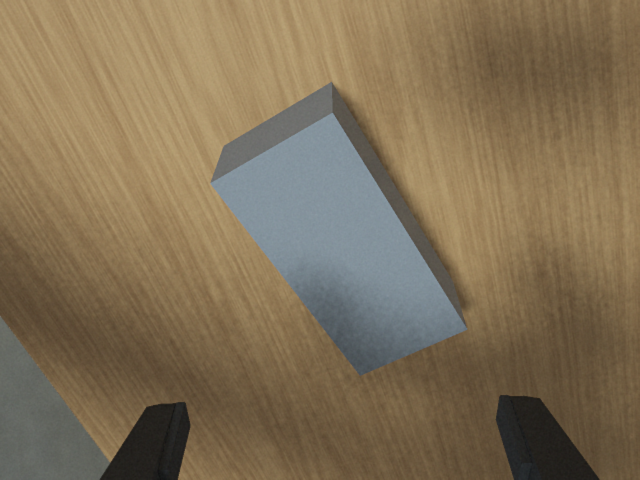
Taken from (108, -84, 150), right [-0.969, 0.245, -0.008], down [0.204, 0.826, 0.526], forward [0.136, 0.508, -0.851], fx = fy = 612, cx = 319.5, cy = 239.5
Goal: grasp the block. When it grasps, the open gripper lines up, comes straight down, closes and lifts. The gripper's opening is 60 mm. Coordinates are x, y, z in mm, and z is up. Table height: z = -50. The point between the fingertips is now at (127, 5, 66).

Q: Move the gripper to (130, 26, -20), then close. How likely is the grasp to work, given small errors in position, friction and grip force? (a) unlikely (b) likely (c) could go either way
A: c

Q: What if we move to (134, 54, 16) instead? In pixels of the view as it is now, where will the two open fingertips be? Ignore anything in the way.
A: (254, 402) and (450, 398)

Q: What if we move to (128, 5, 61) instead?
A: (186, 396) and (484, 390)
